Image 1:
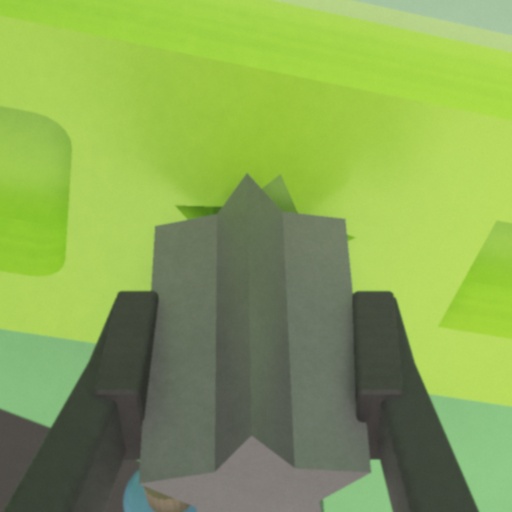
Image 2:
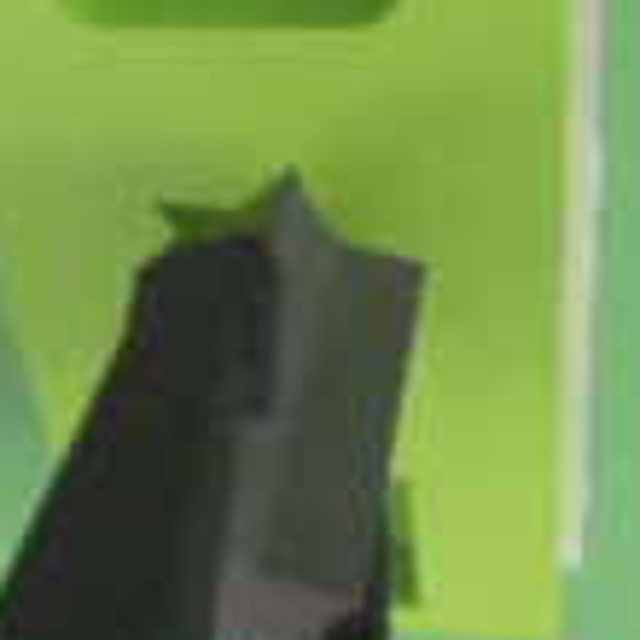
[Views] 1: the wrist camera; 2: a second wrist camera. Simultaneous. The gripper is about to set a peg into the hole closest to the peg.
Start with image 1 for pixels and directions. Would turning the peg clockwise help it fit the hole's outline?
Yes.

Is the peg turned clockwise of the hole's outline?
No.

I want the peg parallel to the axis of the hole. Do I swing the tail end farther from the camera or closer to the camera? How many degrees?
closer, 1°

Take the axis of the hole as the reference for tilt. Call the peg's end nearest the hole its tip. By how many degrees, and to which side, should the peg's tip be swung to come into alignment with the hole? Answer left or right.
4 degrees, right

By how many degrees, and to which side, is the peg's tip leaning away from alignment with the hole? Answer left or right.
4 degrees, left

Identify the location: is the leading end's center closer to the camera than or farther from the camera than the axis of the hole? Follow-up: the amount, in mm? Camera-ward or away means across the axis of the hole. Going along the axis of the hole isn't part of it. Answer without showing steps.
closer, 6.0 mm

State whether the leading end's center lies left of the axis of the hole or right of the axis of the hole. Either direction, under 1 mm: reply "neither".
left

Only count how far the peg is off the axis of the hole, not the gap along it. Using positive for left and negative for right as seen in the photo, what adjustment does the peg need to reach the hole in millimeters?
-1.7 mm
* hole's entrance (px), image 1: (261, 241)
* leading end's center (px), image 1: (252, 242)
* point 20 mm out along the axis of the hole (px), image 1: (255, 322)
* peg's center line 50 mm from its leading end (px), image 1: (256, 485)
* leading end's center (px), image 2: (298, 281)
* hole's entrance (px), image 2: (269, 267)
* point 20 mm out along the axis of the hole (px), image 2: (237, 364)
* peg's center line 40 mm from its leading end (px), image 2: (233, 524)
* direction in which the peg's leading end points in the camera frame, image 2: [0.16, -0.73, 0.67]
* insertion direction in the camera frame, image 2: [0.16, -0.67, 0.72]
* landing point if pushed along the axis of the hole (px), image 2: (307, 254)
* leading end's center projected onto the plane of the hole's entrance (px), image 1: (253, 219)
